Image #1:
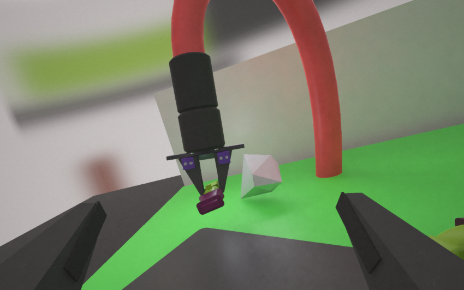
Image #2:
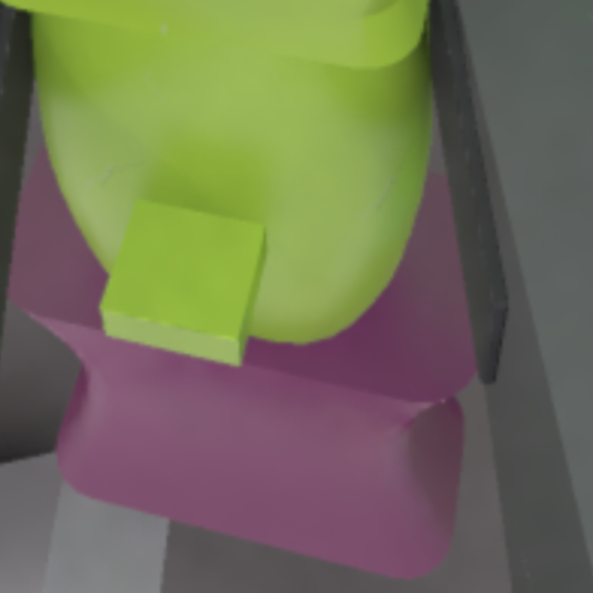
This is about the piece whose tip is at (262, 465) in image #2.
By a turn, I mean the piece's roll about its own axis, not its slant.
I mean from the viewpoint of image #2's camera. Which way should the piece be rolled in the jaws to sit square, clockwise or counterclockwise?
Counterclockwise

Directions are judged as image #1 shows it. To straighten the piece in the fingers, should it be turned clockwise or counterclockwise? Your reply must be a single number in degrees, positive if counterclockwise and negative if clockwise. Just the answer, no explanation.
-15

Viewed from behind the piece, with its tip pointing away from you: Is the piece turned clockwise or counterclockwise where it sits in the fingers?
Clockwise

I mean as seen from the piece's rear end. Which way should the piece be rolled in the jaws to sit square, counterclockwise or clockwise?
Counterclockwise
